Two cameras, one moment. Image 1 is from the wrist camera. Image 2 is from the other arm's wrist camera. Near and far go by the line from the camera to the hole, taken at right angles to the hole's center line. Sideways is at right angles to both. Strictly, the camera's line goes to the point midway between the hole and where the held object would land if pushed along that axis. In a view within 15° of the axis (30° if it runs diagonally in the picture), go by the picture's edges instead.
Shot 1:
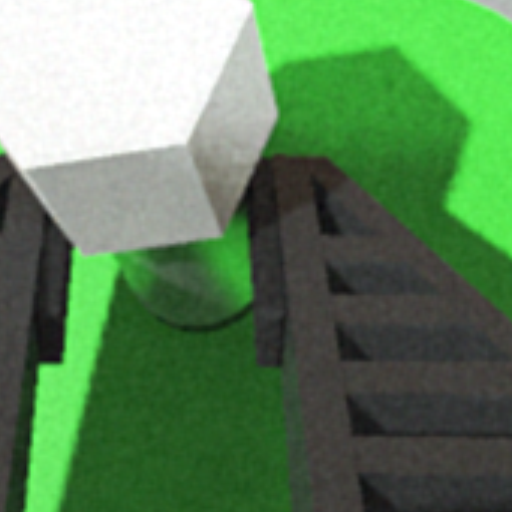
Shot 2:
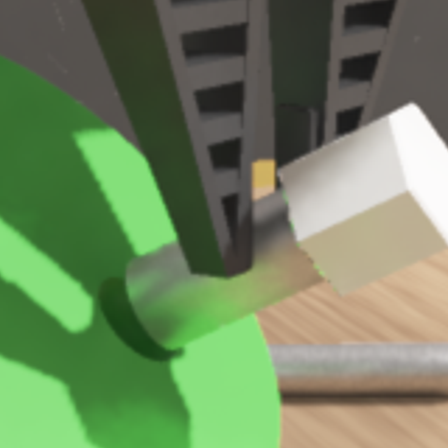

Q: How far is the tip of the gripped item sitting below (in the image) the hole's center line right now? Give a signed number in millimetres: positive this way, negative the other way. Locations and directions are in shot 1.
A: 0
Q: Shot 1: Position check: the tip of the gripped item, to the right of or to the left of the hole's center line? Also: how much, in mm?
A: 0 mm
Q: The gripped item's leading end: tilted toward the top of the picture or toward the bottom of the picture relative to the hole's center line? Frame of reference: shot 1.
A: Down
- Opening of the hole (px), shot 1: (199, 261)
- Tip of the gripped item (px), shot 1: (196, 257)
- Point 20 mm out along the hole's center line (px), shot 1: (186, 232)
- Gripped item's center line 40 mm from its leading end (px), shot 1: (102, 48)
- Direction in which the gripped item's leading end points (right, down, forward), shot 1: [0.17, 0.40, 0.90]
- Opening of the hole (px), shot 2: (138, 319)
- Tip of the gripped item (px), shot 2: (155, 303)
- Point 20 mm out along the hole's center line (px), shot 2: (238, 231)
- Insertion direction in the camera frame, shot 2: [-0.72, 0.52, 0.47]
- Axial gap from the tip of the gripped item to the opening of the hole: 4 mm
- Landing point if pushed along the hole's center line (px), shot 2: (138, 318)
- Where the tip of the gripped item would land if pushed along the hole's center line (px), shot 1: (198, 261)
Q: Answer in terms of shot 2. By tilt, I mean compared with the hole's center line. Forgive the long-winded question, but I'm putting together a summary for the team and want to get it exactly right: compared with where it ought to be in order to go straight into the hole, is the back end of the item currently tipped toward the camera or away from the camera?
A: Away
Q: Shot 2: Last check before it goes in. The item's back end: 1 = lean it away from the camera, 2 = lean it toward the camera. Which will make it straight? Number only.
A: 2
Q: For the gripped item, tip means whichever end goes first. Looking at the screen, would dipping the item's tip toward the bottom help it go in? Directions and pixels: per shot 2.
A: Yes
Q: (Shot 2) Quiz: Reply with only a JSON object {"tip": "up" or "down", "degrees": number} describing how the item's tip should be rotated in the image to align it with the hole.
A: {"tip": "down", "degrees": 14}
